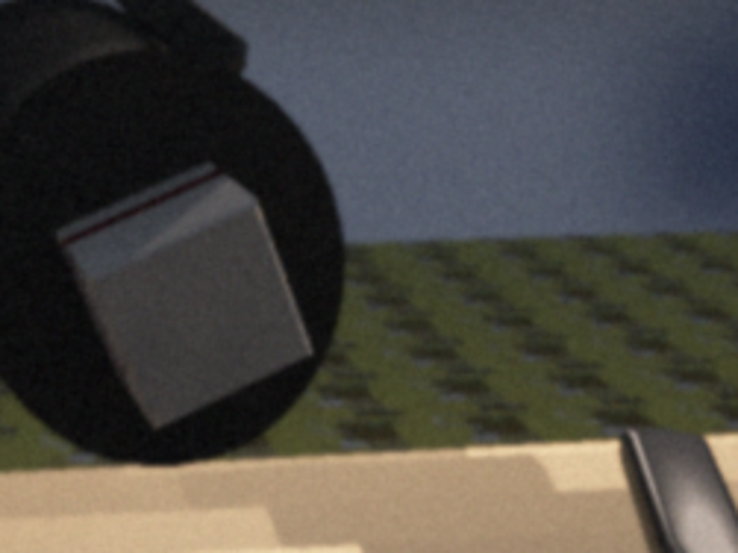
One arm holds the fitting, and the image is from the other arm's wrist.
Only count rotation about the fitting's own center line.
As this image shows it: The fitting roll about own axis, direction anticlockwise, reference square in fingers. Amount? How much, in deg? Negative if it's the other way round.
-26.7
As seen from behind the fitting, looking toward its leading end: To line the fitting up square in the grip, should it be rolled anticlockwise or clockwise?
Clockwise
